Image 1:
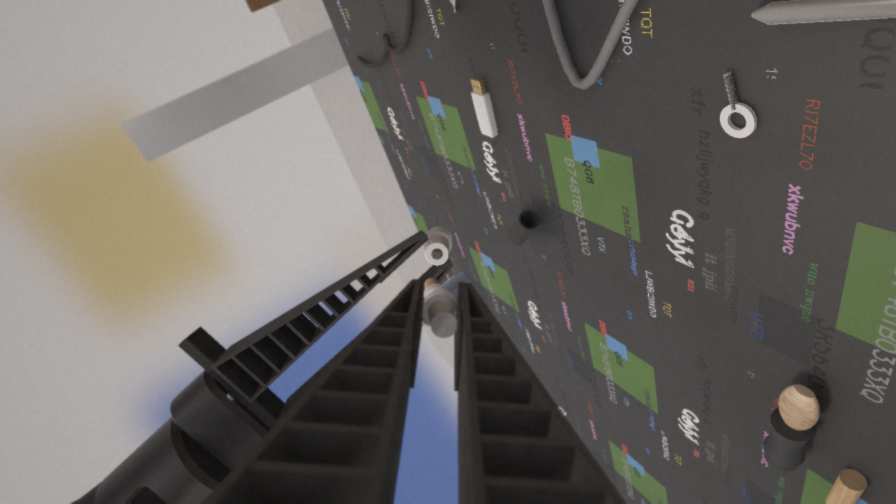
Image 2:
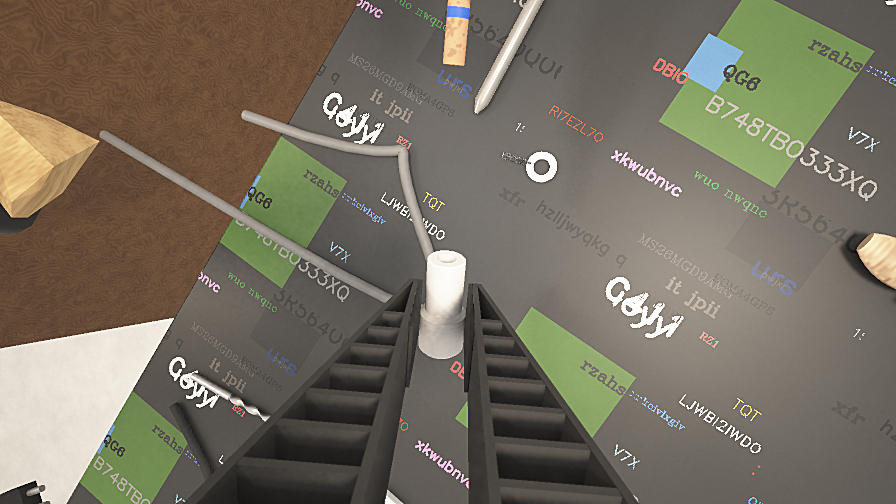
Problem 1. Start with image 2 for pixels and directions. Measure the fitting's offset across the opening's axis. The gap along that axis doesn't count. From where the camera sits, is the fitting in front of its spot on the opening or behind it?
behind
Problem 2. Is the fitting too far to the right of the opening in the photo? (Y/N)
N
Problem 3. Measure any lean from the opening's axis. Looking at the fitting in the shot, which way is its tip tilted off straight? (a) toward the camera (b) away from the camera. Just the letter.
a
